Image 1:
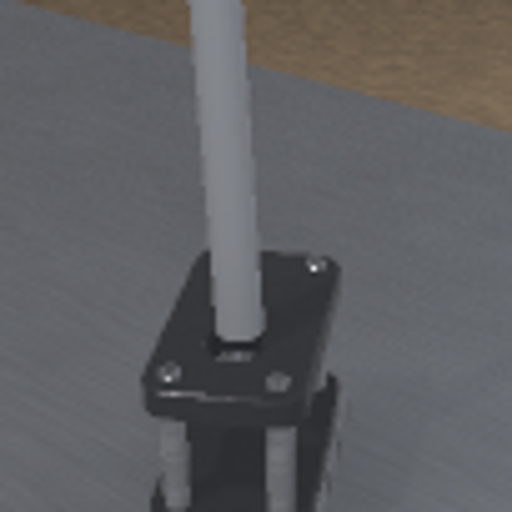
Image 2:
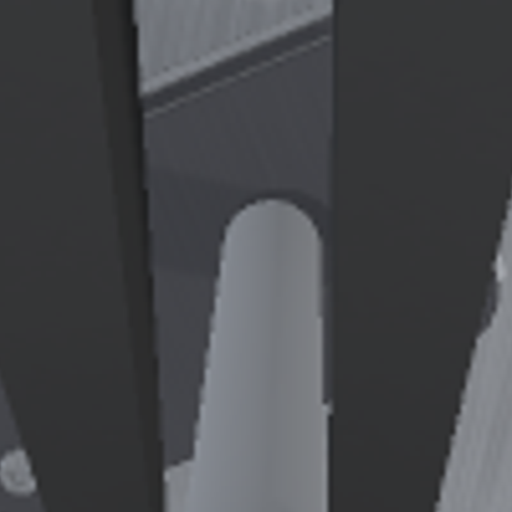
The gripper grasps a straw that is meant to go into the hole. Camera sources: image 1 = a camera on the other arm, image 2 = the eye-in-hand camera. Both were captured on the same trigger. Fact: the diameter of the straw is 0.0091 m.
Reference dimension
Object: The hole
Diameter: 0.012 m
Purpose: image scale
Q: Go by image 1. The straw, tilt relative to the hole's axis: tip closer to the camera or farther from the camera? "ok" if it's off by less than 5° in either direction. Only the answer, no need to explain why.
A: ok

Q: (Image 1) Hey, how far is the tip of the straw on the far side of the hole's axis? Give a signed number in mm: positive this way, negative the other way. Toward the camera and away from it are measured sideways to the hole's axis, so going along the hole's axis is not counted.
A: 0.3
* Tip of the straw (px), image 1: [240, 329]
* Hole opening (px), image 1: [235, 343]
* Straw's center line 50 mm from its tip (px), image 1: [222, 88]
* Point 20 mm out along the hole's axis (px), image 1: [232, 253]
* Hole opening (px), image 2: [281, 251]
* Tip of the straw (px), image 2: [271, 249]
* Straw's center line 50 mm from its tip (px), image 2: [264, 368]
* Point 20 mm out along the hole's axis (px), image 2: [278, 284]
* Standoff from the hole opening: 3.0 mm
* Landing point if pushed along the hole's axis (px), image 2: [272, 244]
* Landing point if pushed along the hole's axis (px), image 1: [240, 342]

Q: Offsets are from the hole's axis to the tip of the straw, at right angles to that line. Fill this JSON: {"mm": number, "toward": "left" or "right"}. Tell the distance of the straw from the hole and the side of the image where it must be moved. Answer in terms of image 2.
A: {"mm": 0.9, "toward": "right"}
